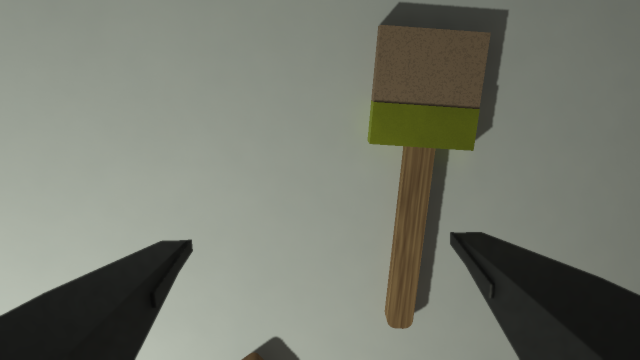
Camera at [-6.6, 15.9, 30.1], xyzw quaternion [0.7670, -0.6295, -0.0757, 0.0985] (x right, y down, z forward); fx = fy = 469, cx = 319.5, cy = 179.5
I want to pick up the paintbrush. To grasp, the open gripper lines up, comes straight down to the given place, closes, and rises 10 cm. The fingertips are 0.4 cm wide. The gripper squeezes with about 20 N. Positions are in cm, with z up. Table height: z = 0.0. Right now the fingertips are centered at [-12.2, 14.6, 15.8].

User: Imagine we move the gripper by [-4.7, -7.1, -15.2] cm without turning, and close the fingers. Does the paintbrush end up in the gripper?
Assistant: Yes.

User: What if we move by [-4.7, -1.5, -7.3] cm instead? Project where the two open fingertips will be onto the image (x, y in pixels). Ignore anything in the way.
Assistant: [246, 279] and [413, 275]

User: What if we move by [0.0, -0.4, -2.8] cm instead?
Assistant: [220, 219] and [439, 213]

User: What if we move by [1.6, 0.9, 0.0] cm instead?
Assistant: [172, 192] and [437, 185]

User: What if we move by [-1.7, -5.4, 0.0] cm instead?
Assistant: [342, 320] and [588, 313]
